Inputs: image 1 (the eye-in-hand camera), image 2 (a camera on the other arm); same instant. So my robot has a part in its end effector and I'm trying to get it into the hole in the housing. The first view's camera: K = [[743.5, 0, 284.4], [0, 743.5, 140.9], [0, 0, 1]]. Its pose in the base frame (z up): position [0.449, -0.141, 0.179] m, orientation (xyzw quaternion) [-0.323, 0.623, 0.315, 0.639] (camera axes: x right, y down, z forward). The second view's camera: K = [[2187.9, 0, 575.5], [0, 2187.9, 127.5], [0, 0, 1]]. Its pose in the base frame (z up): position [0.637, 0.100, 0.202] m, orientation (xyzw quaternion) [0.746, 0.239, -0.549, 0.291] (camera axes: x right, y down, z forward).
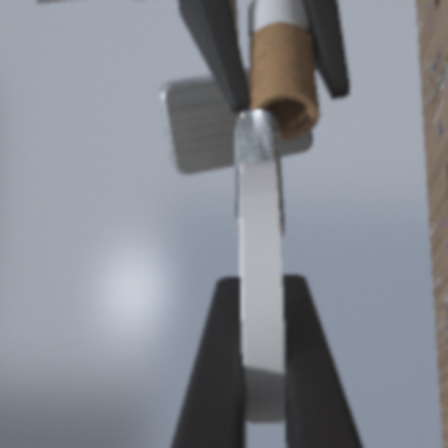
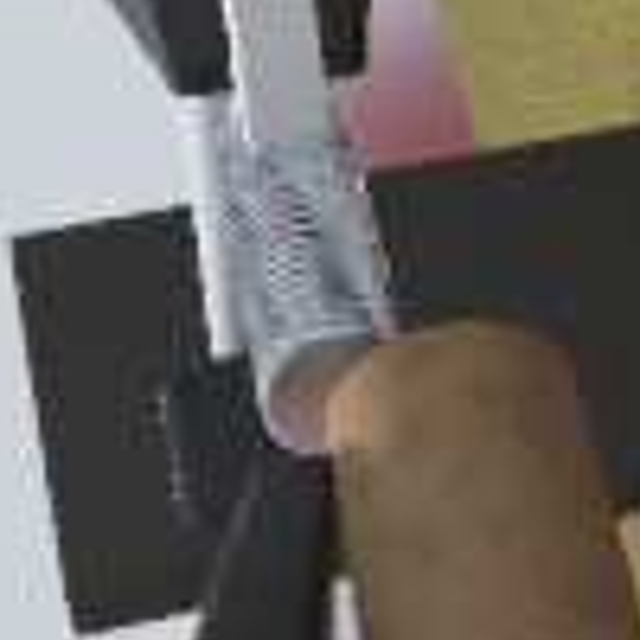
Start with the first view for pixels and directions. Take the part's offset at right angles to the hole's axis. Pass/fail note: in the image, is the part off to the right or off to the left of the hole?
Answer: Off to the left

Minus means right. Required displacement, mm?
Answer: -7 mm

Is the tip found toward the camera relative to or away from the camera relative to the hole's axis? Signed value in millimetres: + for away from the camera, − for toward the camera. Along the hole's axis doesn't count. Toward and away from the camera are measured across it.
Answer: 0

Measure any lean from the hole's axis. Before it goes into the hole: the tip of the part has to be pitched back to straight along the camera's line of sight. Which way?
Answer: Toward the lens

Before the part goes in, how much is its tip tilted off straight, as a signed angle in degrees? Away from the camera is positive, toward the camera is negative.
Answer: +11.0°

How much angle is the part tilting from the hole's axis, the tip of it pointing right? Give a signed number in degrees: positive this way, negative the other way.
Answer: +0.3
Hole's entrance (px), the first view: (286, 117)
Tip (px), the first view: (257, 126)
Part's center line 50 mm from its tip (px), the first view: (261, 297)
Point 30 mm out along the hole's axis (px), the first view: (295, 225)
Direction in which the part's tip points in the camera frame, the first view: [-0.05, -0.61, 0.79]
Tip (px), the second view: (338, 397)
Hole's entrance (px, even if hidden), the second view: (452, 409)
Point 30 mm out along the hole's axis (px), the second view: (385, 110)
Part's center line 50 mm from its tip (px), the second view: (265, 49)
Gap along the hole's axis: 3 mm
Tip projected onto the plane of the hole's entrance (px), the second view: (343, 427)
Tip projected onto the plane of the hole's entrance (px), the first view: (256, 117)

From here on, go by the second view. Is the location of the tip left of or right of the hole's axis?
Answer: Left

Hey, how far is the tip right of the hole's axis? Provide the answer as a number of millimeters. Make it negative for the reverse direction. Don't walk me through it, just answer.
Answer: -7

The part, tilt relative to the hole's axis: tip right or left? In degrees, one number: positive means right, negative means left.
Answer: +1.7

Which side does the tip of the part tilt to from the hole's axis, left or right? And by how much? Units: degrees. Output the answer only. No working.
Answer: Right, 1.7°
